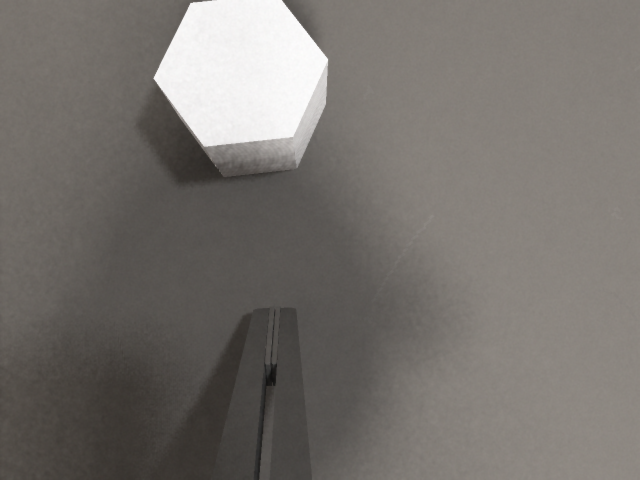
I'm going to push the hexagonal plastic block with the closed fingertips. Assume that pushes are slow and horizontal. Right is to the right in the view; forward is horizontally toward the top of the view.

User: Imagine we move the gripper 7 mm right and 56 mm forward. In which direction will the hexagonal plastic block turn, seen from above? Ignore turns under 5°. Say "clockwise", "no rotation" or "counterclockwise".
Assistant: counterclockwise

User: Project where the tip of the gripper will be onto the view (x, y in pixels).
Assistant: (304, 107)

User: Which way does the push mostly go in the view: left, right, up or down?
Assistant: up

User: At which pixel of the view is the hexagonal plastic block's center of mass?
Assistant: (248, 92)

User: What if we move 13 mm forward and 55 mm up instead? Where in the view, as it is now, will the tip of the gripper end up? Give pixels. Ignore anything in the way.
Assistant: (253, 237)

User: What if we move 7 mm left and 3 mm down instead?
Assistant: (247, 317)

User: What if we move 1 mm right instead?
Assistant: (281, 316)
